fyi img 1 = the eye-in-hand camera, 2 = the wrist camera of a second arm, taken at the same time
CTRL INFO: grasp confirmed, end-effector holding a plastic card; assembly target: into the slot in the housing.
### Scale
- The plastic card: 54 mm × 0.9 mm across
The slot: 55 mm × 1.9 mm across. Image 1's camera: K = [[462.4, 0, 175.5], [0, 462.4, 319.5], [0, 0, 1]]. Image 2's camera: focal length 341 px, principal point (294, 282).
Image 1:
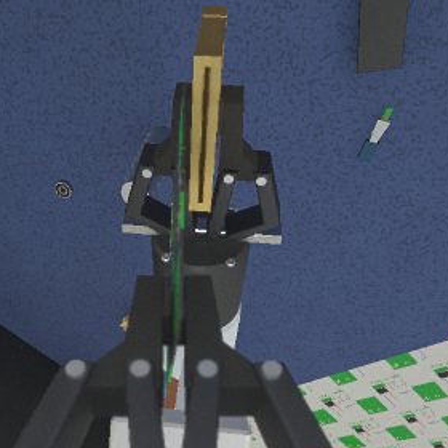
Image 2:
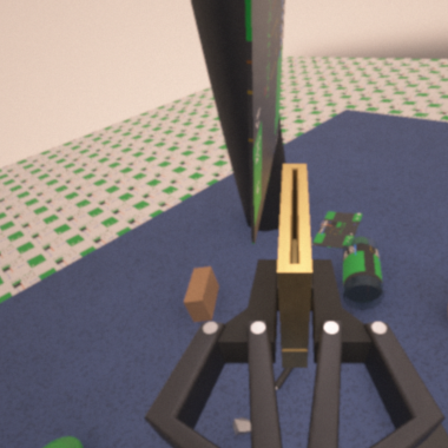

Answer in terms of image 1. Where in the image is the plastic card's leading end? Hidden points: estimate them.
(177, 149)
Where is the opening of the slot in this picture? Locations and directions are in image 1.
(203, 144)
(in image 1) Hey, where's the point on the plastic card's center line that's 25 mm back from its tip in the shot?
(176, 200)
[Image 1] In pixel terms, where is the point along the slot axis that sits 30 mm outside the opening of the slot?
(196, 191)
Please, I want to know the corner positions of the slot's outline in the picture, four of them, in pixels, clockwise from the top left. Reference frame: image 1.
(204, 69), (210, 69), (202, 203), (197, 202)
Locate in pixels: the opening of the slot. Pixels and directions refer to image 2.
(294, 207)
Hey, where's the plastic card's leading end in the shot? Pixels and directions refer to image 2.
(266, 180)
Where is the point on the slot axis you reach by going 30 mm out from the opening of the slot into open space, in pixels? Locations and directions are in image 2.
(294, 109)
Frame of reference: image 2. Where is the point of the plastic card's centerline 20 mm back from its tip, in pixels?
(268, 119)
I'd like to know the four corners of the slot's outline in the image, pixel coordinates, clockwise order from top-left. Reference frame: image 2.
(292, 168), (297, 168), (298, 261), (291, 261)
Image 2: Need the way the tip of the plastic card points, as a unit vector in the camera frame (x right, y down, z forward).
[-0.09, 0.57, 0.81]
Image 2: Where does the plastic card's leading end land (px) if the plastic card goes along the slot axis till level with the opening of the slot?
(268, 203)
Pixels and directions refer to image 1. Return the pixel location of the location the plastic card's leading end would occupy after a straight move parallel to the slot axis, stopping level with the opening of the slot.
(180, 137)
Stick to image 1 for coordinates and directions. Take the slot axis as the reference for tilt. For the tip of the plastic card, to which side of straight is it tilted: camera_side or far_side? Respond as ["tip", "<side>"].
["tip", "camera_side"]
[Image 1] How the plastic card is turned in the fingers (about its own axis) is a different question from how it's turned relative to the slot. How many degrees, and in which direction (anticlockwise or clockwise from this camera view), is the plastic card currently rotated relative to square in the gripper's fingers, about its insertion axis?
4°, clockwise
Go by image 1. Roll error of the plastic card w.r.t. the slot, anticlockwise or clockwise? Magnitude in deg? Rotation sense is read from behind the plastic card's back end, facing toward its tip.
5 degrees clockwise
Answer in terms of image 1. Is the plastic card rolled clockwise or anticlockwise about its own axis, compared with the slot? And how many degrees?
5 degrees clockwise
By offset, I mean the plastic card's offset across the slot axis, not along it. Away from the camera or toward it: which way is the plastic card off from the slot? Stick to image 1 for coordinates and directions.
toward
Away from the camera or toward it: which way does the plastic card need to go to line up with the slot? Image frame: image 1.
away
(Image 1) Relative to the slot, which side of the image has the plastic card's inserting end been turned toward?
Left
